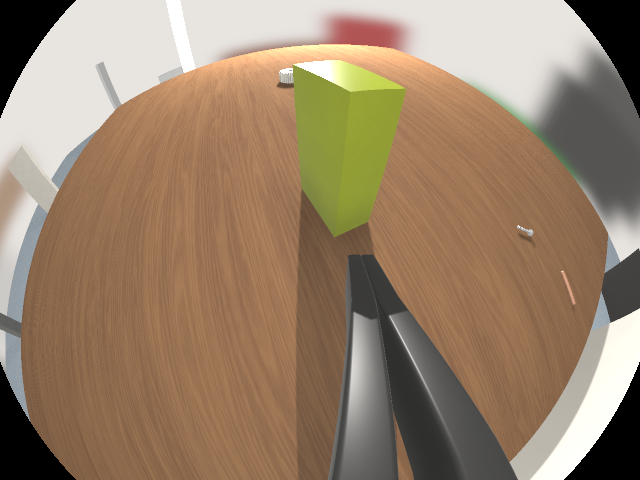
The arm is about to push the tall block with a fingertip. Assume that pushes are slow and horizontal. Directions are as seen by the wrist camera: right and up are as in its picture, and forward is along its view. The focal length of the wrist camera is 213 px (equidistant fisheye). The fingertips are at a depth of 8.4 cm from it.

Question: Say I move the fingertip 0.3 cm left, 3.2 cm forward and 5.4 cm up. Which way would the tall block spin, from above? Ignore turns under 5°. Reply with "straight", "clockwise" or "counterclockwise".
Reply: straight
